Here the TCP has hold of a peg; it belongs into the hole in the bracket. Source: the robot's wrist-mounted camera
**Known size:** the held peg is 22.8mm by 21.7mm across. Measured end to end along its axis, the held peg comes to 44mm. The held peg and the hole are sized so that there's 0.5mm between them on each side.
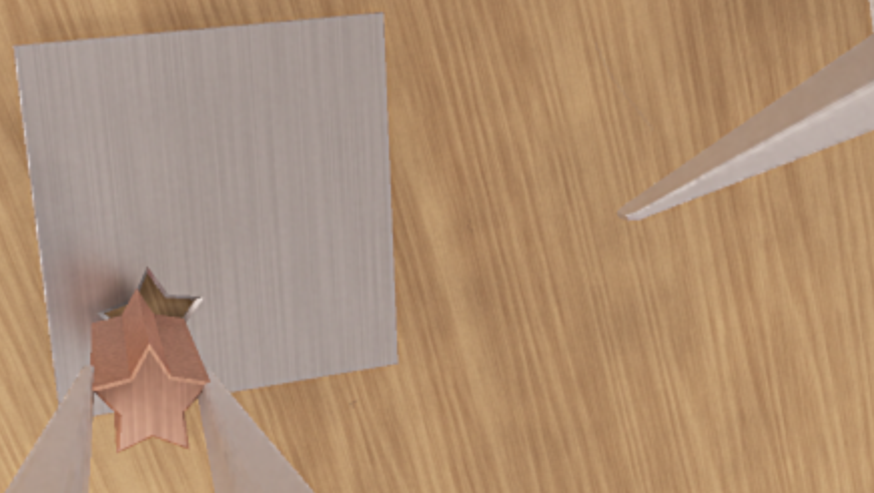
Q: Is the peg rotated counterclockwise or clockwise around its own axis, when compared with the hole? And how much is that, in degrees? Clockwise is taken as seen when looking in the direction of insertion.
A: clockwise, 3 degrees

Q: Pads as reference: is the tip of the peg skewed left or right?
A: left

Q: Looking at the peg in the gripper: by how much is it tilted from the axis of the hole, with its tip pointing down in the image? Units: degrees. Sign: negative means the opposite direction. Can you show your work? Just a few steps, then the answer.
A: Tip at (138, 334)
30 mm back along its center line: (146, 378)
If it were straight, that would be at (167, 374)
The difference has a component of 3.1 px down in the image
At about 4.64 px/mm, that's 3.1 / 4.64 = 0.7 mm
Its back end leans asin(0.7 / 30) = 1° that way, so its tip points up in the image
Final answer: -1

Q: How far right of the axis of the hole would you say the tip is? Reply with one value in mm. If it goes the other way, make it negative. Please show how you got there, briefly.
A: Tip at (138, 334), hole at (152, 322)
Gap along the axis ≈ 8.7 mm
Pushed straight in, it lands at (131, 325)
Its miss has a component of 21.5 px left
Scale that way ≈ 3.8 px/mm
Offset = 21.5 / 3.8 = 5.7 mm
Final answer: -5.7

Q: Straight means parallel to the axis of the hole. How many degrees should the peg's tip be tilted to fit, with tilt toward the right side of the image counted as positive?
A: -9°

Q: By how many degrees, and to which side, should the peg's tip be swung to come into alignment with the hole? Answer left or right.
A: 9 degrees, left

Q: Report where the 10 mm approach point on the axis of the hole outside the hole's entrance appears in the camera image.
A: (161, 332)
